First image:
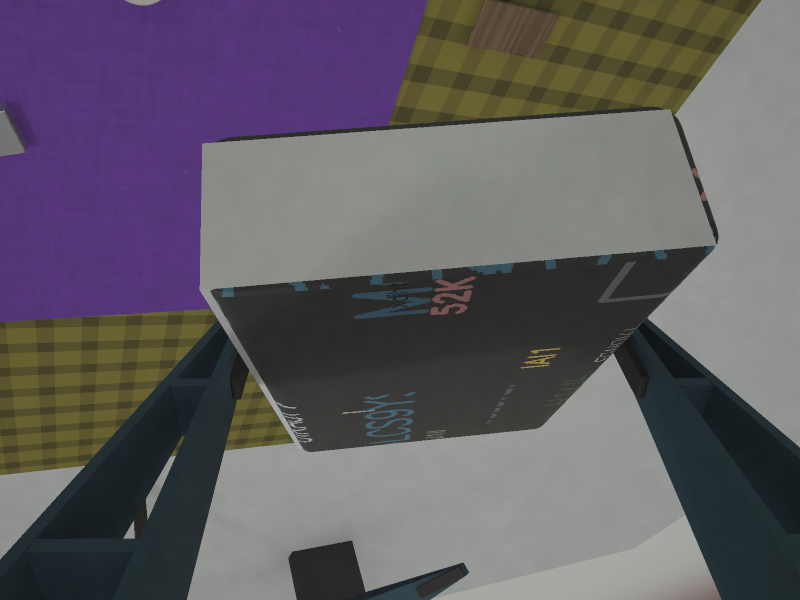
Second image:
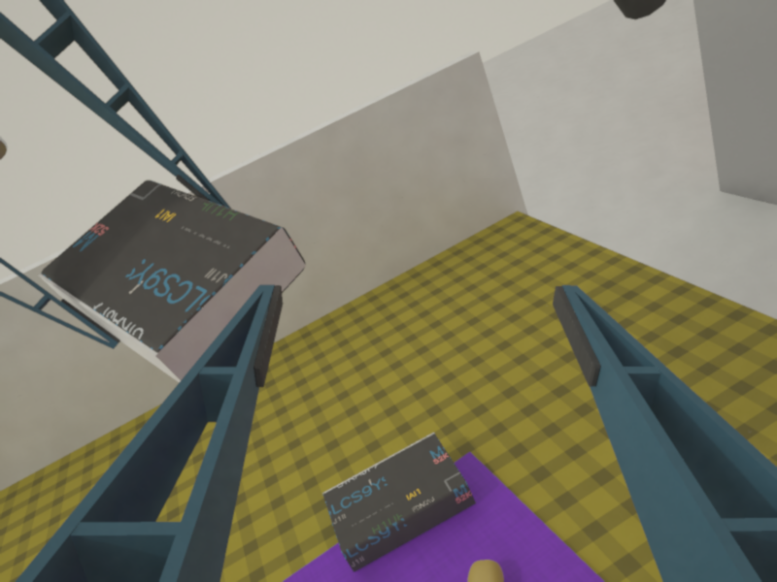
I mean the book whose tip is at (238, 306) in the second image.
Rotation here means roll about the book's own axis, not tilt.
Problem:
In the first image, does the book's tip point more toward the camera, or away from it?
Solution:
Away
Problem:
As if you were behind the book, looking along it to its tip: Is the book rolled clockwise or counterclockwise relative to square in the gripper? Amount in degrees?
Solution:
6 degrees counterclockwise
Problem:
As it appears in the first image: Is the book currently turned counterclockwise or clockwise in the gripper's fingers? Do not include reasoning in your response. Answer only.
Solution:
Counterclockwise
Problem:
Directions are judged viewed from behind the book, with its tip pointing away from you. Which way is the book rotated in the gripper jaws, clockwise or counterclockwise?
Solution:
Counterclockwise
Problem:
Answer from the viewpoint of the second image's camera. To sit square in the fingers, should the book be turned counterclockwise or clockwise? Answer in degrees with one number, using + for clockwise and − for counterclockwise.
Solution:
-6
